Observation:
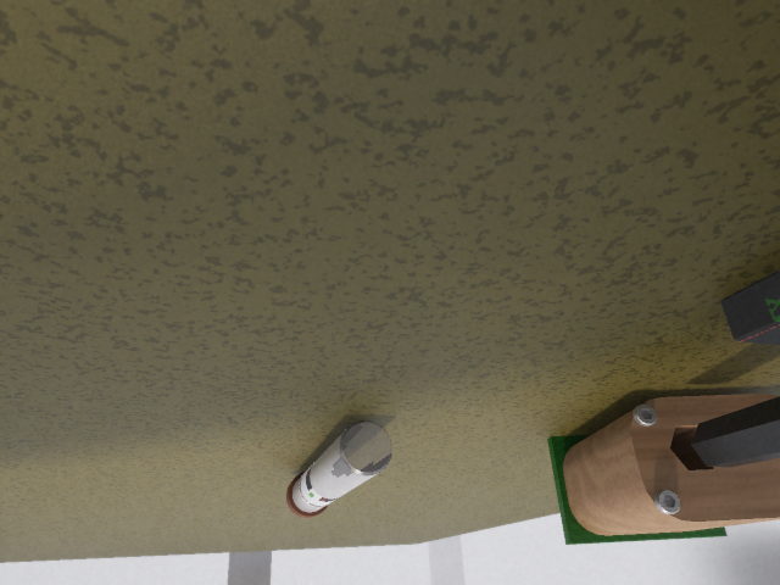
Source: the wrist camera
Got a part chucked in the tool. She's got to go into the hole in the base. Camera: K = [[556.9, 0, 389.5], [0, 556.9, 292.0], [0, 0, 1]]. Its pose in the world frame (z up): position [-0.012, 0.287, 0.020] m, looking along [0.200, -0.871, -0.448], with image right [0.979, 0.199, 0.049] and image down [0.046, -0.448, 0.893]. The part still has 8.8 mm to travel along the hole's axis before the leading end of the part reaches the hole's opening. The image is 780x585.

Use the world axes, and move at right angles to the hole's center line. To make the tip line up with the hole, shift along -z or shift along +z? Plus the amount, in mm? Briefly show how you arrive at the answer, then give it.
Move down in the image ≈ -1.3 mm, along [0.27, 0.04, 0.96]
Move farther from the camera ≈ -0.3 mm, along [0.95, 0.15, -0.27]
z: -1.3 × 0.96 + -0.3 × -0.27 = -1.2 mm
Answer: -z, 1.2 mm
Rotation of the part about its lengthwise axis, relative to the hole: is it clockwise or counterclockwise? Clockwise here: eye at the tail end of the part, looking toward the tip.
Clockwise
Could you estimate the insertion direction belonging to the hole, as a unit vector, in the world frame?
[0.16, -0.99, 0.00]
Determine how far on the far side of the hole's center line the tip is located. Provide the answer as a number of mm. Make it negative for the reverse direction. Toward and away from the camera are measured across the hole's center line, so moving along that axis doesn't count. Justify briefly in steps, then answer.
Tip at (714, 445), hole at (694, 447)
Gap along the axis ≈ 8.8 mm
Pushed straight in, it lands at (697, 451)
Its miss has a component of 1.0 px farther from the camera
Scale that way ≈ 3.05 px/mm
Offset = 1.0 / 3.05 = 0.3 mm
Answer: +0.3
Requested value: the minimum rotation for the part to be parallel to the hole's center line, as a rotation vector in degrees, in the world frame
[-3, 0, 0]
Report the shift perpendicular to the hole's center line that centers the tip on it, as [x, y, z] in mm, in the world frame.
[-0.7, -0.1, -1.2]
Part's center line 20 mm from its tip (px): (760, 433)
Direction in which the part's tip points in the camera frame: [-0.04, 0.40, 0.92]
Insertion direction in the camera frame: [-0.04, 0.45, 0.89]
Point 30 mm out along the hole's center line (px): (758, 422)
